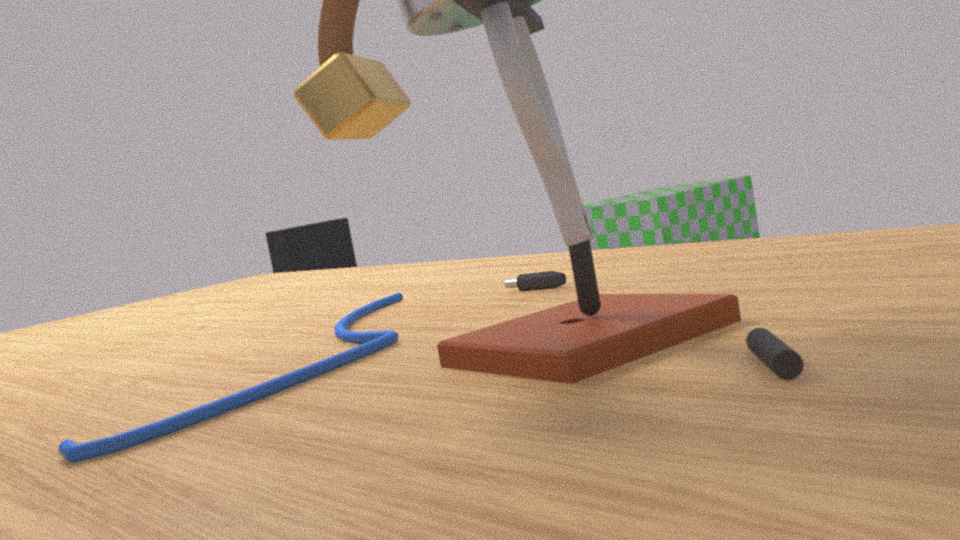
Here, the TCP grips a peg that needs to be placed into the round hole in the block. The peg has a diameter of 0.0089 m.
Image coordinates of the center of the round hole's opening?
(572, 320)
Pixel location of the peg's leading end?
(591, 315)
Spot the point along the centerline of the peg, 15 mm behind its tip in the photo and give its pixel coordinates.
(585, 278)
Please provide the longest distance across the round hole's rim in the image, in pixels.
26
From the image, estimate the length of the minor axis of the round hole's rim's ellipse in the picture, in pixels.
5
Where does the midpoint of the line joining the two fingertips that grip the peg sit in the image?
(580, 240)
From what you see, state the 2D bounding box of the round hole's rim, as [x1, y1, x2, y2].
[559, 317, 585, 324]
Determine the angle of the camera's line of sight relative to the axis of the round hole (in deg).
80
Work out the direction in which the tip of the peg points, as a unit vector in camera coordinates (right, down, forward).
[0.18, 0.98, 0.10]
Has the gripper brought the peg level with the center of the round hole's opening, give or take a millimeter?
Yes
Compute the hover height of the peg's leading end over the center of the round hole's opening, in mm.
1
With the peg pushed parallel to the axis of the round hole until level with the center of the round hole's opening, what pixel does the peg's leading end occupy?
(591, 316)
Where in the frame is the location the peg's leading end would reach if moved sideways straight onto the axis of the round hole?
(572, 319)
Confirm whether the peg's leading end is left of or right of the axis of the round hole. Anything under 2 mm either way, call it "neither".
Right
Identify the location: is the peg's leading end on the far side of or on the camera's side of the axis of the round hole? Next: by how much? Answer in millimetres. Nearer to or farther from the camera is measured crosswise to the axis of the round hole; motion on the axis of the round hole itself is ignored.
Unclear from this view: probably between 1 mm to the camera's side and 9 mm to the far side. A closer look or another angle would help.
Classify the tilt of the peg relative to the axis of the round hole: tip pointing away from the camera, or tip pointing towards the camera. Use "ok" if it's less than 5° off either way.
ok
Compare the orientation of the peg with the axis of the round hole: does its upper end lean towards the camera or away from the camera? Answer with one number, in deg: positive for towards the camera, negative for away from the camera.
0
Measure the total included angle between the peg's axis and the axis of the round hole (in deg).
0
